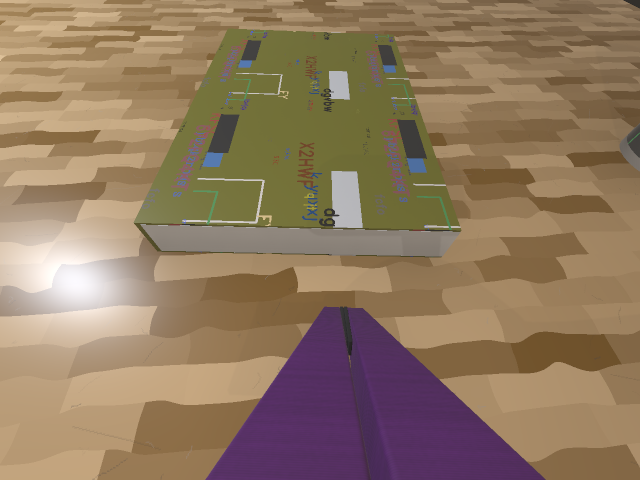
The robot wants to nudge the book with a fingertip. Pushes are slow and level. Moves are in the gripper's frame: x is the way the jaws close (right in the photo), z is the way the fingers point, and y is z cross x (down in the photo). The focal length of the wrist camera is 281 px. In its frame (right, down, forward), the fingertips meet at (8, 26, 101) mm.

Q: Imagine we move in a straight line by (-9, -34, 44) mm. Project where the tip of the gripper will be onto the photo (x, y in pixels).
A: (322, 197)

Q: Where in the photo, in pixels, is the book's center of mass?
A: (307, 113)

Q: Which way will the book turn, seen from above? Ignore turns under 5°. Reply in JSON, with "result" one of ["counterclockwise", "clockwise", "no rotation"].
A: {"result": "no rotation"}
